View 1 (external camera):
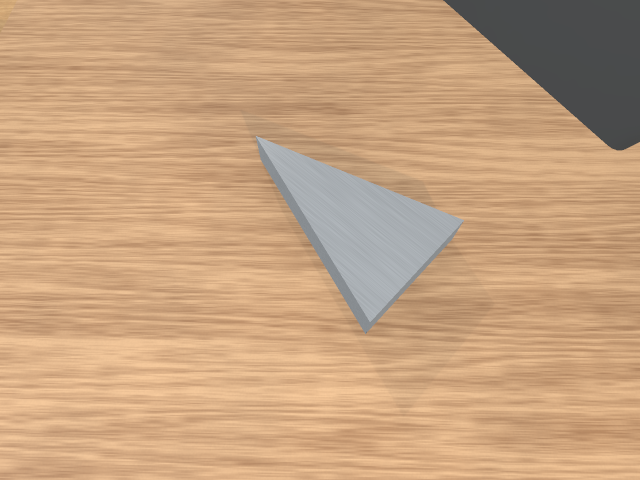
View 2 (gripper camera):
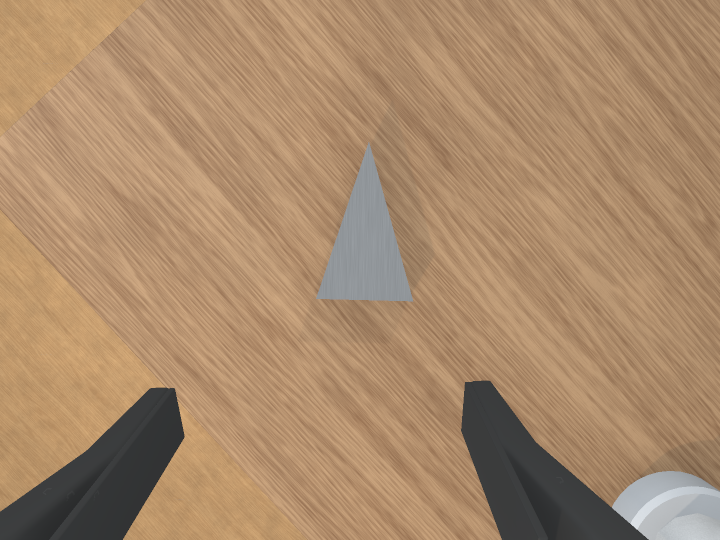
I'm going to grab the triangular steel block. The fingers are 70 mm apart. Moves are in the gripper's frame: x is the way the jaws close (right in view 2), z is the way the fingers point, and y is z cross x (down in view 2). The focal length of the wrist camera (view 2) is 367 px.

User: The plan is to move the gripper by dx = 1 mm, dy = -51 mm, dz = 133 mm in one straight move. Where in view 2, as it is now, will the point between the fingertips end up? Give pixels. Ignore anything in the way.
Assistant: [340, 171]

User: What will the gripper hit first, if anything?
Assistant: Nothing

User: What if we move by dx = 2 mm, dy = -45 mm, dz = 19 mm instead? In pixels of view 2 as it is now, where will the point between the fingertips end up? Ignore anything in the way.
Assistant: [328, 216]

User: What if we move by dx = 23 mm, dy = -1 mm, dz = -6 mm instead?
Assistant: [417, 422]

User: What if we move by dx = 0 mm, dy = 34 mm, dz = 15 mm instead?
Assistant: [331, 466]
